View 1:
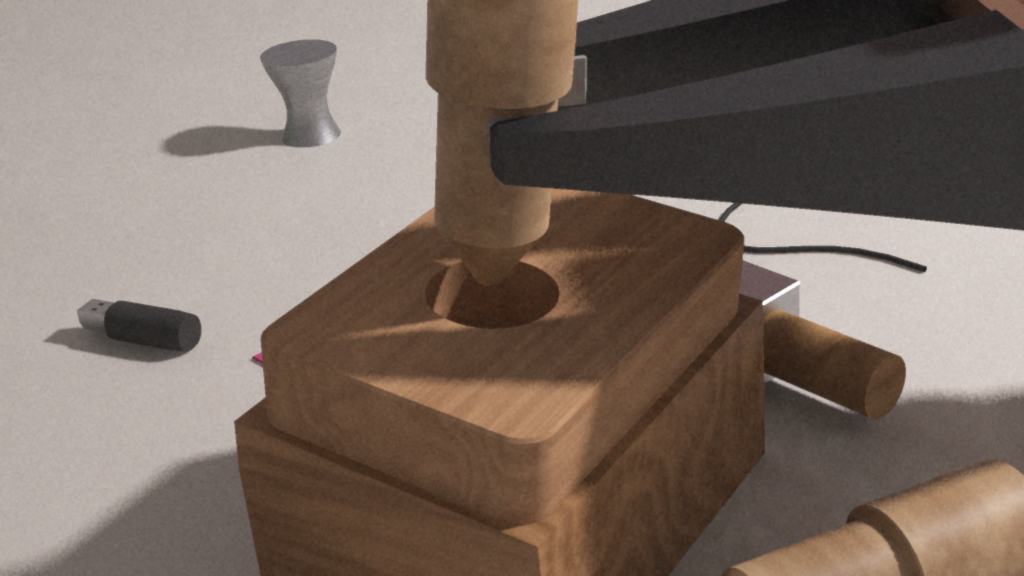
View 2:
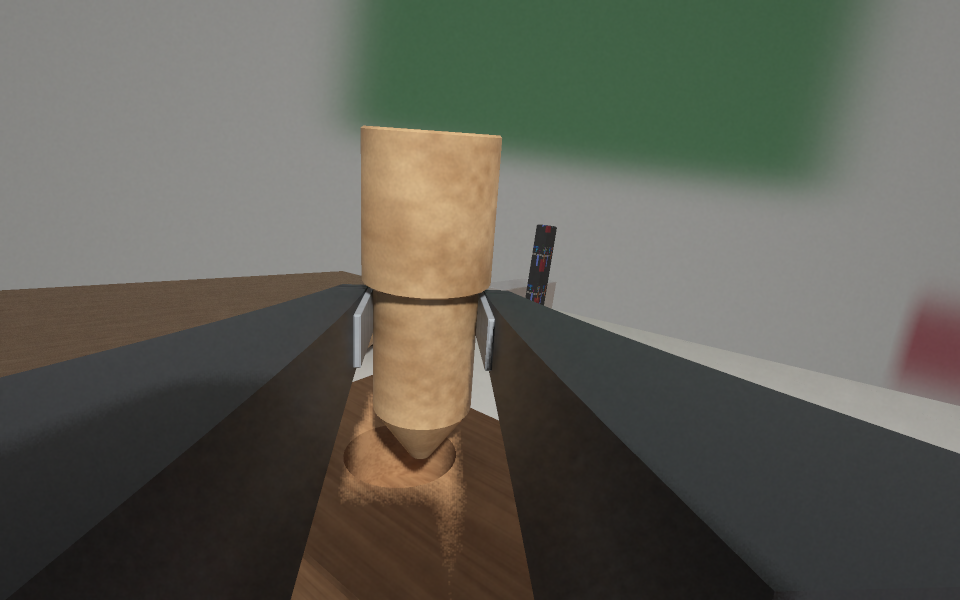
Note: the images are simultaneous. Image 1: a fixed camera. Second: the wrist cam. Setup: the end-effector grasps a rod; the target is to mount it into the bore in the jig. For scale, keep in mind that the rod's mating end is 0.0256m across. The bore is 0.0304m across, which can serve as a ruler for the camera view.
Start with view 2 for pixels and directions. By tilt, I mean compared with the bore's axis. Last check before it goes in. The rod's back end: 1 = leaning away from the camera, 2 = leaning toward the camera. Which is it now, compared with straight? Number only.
2
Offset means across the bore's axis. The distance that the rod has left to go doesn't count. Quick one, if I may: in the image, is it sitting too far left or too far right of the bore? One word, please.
right
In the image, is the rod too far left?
No
